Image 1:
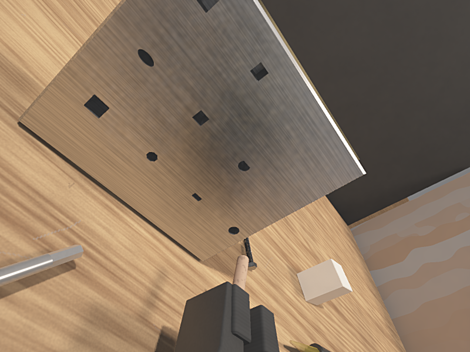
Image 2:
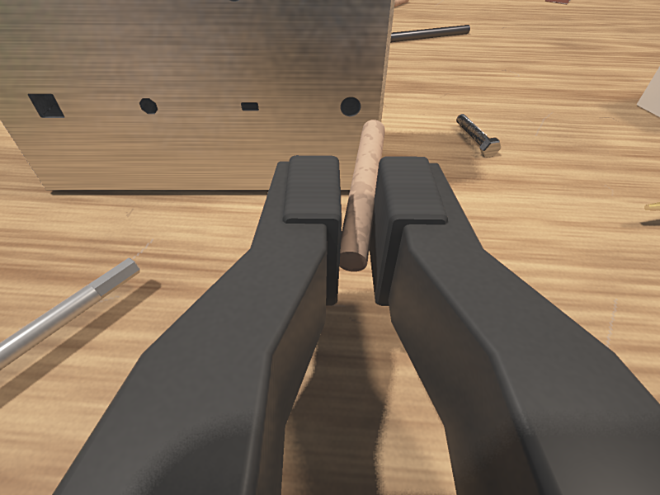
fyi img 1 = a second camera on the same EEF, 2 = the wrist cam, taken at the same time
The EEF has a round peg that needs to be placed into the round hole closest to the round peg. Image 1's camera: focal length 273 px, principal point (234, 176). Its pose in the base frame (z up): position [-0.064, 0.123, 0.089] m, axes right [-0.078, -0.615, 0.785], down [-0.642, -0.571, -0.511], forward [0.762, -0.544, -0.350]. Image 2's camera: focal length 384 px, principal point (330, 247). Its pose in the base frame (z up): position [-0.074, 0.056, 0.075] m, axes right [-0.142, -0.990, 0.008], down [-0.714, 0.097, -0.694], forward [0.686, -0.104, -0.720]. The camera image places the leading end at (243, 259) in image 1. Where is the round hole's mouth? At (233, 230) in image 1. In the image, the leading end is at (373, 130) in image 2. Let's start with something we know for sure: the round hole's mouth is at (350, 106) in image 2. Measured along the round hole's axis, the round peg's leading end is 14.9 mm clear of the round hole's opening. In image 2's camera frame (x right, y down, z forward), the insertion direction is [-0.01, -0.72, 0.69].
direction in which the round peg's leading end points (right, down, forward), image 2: [0.17, -0.74, 0.65]
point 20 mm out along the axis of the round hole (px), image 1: (233, 265)
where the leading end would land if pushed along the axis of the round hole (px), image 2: (368, 100)
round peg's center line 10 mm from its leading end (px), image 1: (240, 277)
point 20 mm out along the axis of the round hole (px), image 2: (354, 148)

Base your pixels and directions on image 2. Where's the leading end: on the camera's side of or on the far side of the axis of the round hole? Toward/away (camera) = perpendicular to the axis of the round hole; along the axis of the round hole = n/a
camera's side

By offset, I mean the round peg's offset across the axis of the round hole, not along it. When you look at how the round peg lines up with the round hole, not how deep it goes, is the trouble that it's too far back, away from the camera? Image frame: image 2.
No
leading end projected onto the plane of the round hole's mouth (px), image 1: (242, 234)

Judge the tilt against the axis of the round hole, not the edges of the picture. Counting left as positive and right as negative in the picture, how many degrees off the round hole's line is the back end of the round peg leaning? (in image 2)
10°

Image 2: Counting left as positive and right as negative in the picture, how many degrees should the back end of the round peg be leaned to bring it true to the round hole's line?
-10°

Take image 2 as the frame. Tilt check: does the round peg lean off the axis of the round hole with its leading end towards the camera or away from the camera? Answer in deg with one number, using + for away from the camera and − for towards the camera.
-1

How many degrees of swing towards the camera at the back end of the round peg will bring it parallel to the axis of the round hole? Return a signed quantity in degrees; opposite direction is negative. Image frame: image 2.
1
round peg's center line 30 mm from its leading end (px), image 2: (358, 221)

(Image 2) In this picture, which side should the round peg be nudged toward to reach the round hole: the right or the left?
It should be nudged toward the left.

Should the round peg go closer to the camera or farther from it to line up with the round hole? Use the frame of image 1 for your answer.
Closer

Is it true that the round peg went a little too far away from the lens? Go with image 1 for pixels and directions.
Yes
